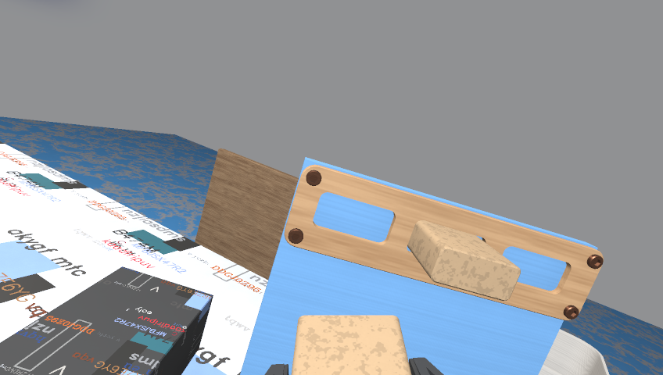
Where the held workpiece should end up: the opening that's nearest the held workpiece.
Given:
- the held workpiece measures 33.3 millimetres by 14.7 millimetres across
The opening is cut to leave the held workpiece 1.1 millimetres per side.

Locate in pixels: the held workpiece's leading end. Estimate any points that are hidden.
(348, 331)
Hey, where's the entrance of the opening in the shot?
(354, 219)
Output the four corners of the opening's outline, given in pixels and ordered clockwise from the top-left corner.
(322, 190), (397, 212), (385, 246), (311, 225)
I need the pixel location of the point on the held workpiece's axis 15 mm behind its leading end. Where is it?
(350, 368)
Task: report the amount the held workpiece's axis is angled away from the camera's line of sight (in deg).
44 degrees
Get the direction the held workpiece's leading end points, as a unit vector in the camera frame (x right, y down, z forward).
[0.00, -0.39, 0.92]
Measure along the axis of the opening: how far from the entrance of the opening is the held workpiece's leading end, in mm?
46.3 mm
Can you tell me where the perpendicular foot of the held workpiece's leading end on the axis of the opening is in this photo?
(371, 260)
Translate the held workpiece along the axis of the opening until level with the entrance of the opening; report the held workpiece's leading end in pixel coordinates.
(337, 272)
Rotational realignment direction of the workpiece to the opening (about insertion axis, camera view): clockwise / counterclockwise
clockwise
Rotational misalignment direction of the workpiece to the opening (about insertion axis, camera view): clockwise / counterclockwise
counterclockwise
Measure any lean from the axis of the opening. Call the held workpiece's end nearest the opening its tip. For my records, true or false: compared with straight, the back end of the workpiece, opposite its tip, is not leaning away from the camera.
False
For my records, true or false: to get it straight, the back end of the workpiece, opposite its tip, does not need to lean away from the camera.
True
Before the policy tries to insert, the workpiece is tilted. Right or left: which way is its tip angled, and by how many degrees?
Right, 6 degrees
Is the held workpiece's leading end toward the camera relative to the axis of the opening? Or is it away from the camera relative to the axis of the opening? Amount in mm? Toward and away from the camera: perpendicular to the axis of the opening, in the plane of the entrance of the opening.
away, 22.6 mm
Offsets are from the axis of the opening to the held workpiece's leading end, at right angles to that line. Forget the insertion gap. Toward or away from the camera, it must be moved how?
Toward the camera
